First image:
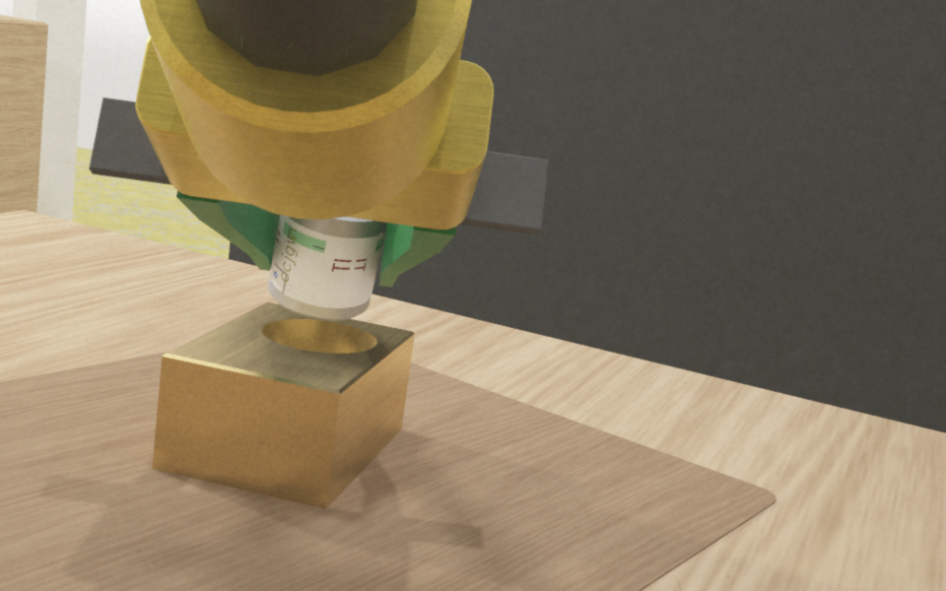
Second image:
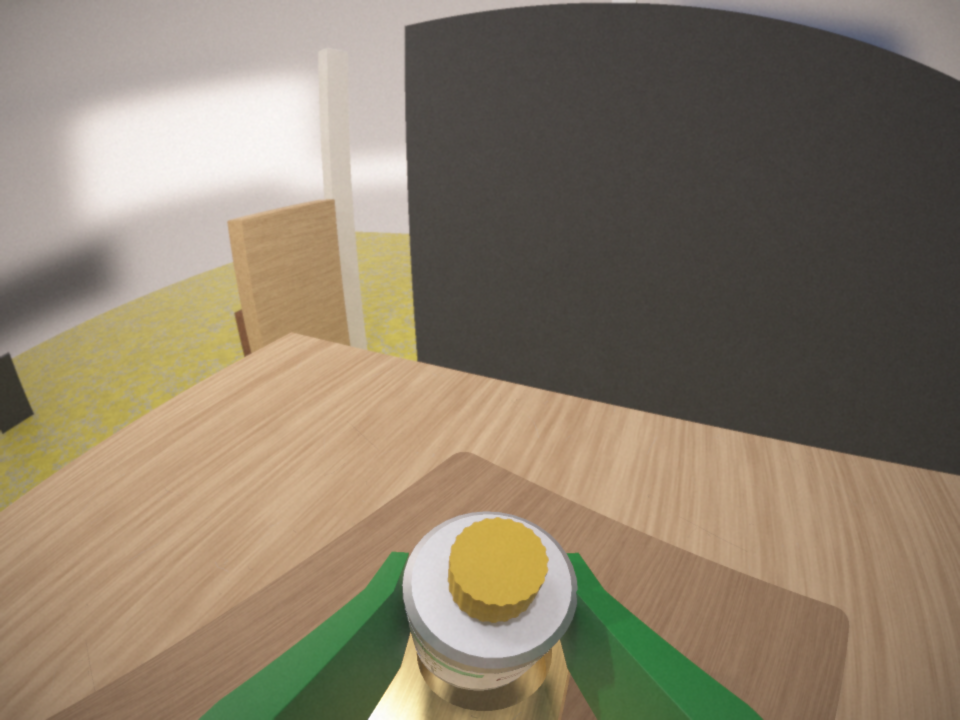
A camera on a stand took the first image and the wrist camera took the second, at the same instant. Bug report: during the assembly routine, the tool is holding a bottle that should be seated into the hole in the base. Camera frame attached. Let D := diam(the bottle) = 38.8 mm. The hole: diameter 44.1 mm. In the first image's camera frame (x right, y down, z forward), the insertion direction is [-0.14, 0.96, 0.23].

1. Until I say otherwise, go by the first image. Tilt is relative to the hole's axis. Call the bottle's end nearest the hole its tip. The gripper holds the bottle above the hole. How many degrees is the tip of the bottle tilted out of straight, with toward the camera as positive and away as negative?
-12°
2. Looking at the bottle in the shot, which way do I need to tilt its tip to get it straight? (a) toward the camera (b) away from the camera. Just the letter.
a
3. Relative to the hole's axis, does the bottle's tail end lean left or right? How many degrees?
4° right
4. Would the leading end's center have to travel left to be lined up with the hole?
no
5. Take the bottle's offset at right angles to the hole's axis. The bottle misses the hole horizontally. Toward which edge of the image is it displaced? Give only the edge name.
left
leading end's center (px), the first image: (317, 298)
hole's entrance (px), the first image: (319, 335)
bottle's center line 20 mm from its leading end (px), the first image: (327, 251)
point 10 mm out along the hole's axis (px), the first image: (322, 310)
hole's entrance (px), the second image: (484, 650)
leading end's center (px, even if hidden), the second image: (477, 631)
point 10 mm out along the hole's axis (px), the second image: (484, 638)
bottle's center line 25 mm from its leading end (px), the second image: (484, 606)
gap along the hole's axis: 14.3 mm
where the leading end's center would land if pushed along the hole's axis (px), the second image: (477, 649)
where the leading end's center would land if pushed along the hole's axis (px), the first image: (313, 334)
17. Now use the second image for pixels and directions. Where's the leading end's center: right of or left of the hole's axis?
left
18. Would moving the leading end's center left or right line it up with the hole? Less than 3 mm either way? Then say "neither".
neither
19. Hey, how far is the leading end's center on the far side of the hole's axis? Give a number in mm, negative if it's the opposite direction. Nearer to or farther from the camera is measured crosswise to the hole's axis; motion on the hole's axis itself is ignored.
0.4
